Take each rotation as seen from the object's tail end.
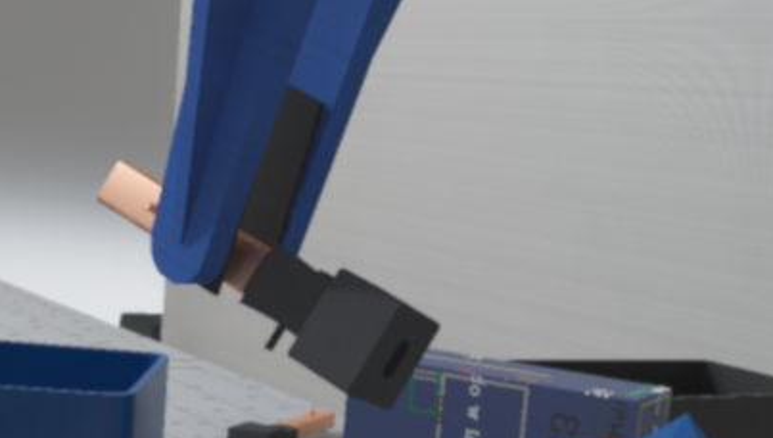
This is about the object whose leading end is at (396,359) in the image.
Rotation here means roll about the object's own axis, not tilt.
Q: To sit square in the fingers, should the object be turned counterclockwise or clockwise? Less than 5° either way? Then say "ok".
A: Clockwise
